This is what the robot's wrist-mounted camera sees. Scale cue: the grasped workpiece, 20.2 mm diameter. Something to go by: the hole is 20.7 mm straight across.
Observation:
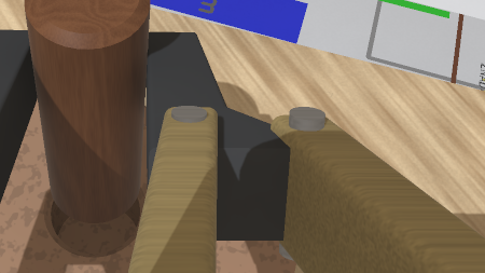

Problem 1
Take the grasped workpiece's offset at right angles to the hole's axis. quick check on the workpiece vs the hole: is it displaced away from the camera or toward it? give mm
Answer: away from the camera, 2 mm
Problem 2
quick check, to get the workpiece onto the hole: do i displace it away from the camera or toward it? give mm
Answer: toward the camera, 2 mm
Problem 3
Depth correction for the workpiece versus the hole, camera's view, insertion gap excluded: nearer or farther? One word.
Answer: nearer
